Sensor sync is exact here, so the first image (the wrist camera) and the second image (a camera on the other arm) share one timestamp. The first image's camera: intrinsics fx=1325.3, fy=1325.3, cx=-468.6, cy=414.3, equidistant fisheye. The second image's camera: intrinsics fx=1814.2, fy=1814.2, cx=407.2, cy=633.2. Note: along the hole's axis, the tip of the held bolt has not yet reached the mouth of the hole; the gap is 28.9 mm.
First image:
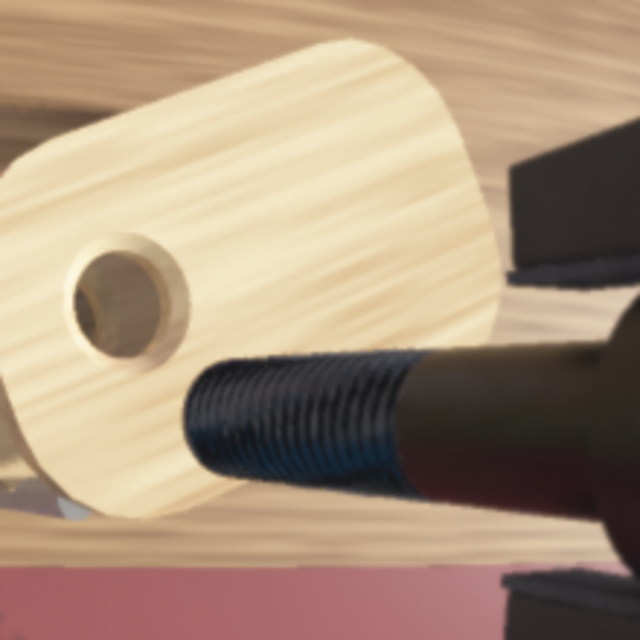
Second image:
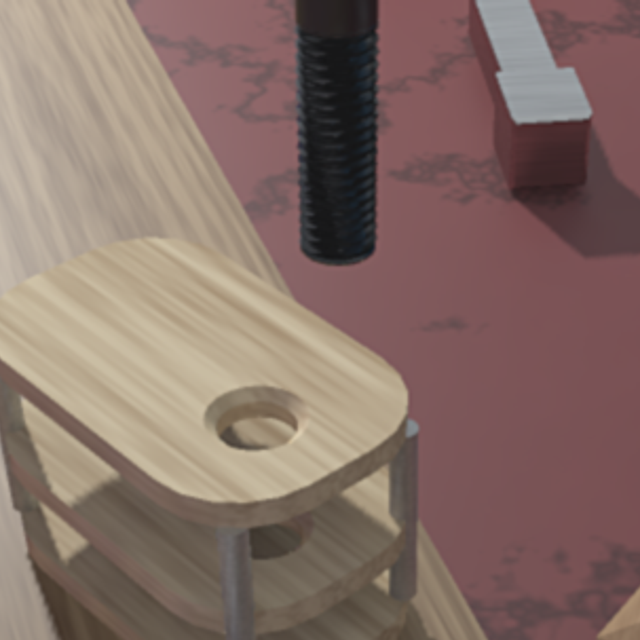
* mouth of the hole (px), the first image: [128, 303]
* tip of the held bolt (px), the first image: [230, 418]
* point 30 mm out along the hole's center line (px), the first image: [241, 271]
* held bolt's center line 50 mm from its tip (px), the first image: [581, 430]
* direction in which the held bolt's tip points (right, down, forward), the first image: [0.01, -0.01, 1.00]
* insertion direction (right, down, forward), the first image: [0.05, 0.02, 1.00]
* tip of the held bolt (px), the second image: [338, 248]
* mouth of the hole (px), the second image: [256, 417]
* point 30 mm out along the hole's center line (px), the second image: [245, 256]
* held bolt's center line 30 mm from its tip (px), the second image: [337, 56]
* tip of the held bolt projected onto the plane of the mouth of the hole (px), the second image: [342, 402]
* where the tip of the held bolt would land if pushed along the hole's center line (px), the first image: [121, 422]

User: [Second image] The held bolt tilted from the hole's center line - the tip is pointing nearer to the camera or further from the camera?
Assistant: nearer

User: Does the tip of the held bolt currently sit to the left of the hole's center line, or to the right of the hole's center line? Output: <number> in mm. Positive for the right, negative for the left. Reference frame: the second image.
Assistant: 13.9

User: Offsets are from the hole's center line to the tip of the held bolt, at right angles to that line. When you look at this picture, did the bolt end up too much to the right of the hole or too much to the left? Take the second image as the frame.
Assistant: right

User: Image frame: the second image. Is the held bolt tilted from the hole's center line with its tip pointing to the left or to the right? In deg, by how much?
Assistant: left, 1 deg

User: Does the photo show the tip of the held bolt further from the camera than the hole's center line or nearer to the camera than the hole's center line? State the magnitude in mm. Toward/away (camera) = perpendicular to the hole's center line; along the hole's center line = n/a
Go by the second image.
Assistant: further, 3.2 mm

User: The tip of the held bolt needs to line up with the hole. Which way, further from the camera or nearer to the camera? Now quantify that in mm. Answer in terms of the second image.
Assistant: nearer, 3.2 mm

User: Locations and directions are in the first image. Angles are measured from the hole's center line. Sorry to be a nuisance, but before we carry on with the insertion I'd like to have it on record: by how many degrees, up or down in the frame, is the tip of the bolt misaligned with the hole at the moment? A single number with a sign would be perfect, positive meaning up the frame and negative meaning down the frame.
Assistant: +2°

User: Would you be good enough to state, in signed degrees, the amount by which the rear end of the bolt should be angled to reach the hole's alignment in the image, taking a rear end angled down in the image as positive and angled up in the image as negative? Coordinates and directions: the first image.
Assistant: -2°
